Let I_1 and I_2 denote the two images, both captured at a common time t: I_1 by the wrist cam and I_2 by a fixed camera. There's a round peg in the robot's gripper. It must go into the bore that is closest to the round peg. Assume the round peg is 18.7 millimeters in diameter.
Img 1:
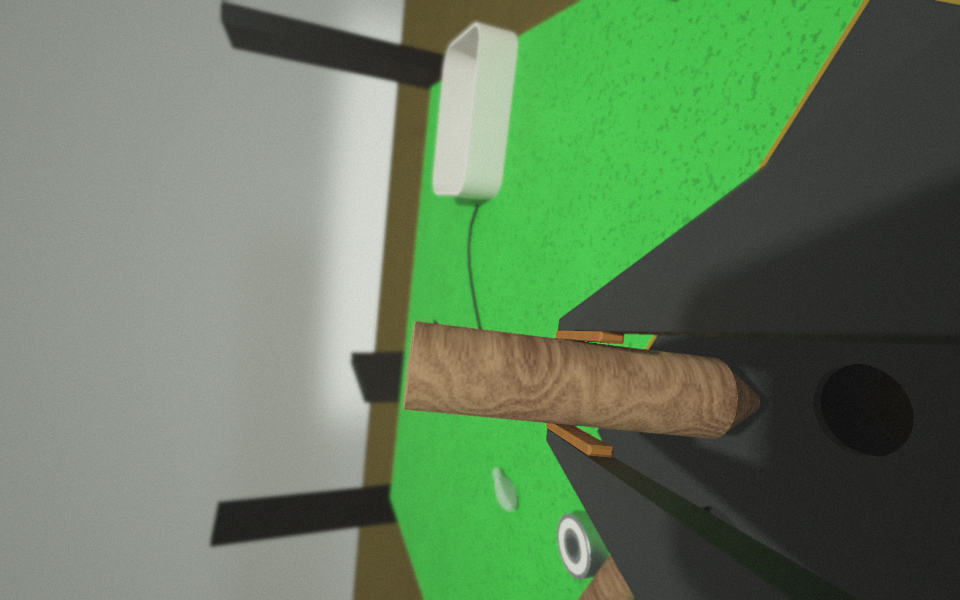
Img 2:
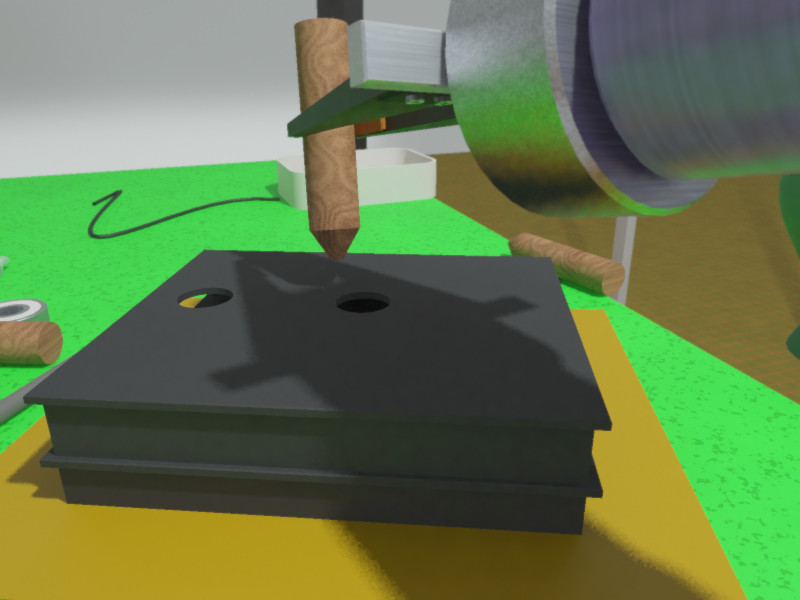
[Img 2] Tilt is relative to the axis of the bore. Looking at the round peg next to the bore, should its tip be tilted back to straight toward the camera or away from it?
Its tip should be tilted back away from the camera.

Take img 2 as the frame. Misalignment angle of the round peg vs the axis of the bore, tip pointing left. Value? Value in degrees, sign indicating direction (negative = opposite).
-1.4

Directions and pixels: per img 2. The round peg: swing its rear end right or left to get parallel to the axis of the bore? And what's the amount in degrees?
1.4 degrees right

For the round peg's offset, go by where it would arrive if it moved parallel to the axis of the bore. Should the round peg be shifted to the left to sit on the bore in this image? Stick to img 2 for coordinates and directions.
No

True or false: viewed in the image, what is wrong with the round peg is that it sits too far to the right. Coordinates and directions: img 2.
False

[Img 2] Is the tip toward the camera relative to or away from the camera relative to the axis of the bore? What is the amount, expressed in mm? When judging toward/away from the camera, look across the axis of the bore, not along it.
14 mm away
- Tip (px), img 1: [753, 402]
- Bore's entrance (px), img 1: [859, 409]
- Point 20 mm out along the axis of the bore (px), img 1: [796, 413]
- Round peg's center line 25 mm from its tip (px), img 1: [656, 391]
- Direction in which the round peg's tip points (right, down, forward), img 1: [0.98, 0.13, 0.16]
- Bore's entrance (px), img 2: [362, 301]
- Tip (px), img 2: [336, 259]
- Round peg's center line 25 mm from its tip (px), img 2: [332, 190]
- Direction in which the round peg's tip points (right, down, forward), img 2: [0.05, 0.99, 0.15]
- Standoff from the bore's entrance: 11 mm
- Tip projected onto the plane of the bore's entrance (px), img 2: [338, 288]
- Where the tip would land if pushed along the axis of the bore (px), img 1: [786, 400]

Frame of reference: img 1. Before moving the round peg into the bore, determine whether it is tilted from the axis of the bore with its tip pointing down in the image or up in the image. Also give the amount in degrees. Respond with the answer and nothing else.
8.2 degrees down

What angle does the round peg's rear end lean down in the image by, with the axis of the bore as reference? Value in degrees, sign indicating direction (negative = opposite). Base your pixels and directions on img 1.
-8.2
